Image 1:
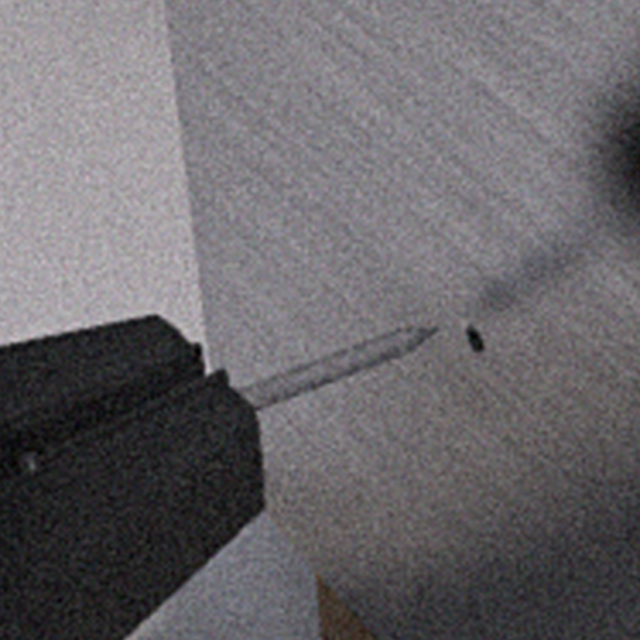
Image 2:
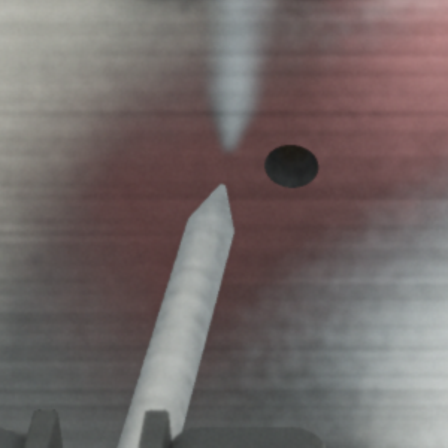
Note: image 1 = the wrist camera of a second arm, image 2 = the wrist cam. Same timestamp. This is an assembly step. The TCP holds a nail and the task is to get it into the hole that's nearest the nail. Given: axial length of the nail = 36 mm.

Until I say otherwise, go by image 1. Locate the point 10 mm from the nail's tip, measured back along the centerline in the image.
[334, 367]
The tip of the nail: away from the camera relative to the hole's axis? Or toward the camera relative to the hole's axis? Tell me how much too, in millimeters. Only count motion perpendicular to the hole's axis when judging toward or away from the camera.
2 mm away
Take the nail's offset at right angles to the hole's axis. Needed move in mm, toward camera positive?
2 mm
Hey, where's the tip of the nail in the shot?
[439, 327]
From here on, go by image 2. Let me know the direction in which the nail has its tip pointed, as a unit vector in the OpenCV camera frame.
[0.05, -0.41, 0.91]
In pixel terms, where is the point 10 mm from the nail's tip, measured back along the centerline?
[181, 327]
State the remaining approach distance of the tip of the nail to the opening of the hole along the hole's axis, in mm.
1 mm
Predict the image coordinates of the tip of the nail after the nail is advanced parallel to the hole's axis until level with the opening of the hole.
[225, 168]
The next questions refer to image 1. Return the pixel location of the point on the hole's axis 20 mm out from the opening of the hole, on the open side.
[268, 444]
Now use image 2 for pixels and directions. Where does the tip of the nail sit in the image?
[222, 187]
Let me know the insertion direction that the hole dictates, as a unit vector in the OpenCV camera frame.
[0.00, -0.47, 0.88]
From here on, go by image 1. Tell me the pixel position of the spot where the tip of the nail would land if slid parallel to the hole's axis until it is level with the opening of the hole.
[452, 320]
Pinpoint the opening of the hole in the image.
[475, 340]
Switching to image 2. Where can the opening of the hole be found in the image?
[291, 166]
